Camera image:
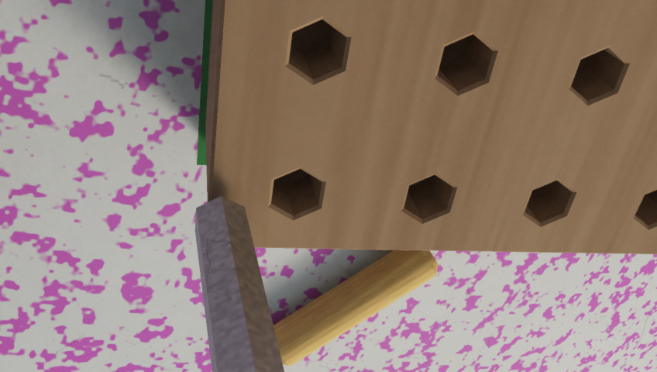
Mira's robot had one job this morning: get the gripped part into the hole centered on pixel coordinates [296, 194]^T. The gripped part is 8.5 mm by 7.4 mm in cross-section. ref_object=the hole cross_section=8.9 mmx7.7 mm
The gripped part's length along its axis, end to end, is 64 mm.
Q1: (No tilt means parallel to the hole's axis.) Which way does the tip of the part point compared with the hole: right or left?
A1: Left
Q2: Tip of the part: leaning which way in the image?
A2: Left
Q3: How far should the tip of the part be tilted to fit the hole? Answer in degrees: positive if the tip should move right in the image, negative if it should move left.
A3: +4.1°
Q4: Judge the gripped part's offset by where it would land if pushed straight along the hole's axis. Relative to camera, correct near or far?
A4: Near
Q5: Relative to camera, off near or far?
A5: Far
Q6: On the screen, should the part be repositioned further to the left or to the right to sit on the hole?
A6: It should be repositioned further to the right.
